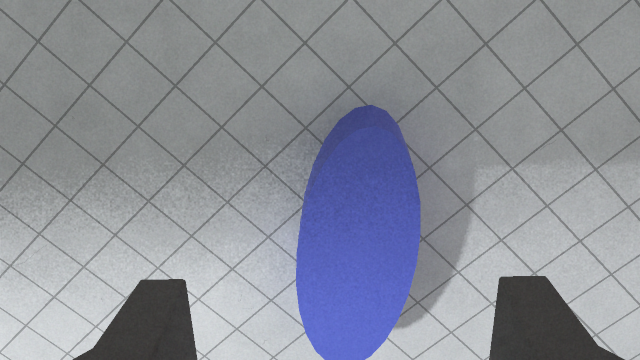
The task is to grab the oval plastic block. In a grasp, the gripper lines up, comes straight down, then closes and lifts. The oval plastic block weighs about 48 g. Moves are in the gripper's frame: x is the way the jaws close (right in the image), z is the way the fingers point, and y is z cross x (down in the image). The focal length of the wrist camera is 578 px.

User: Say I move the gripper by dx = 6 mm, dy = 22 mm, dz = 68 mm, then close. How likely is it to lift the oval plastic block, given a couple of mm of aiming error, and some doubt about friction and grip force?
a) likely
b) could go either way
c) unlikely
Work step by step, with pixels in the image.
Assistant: Open fingertips: (264, 243) and (452, 241)
Their height above the table: 13 mm
Way in: clear.
The fingers overlap it by 7 mm from their tips.
Width at the pads: 38 mm
Once gripped, the pads press on it head-on.
Weight: about 48 g
Center of mass: (355, 242), 2 mm horizontally from the middle of where it's gripped
The pads can hold that.
Answer: a

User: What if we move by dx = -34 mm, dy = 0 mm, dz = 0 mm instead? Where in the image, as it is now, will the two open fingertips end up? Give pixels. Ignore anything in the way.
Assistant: (29, 327) and (323, 325)

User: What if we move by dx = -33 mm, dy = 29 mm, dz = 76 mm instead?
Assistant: (158, 251) and (334, 249)

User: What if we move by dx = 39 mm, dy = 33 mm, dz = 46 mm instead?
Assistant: (369, 314) and (576, 312)

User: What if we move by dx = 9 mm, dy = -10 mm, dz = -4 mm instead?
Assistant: (230, 298) and (553, 295)

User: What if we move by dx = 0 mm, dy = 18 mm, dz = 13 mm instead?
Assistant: (214, 350) and (471, 349)

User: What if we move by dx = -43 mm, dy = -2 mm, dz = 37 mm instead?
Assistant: (60, 230) and (290, 228)

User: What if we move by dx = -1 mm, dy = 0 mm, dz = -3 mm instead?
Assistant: (184, 335) and (491, 333)
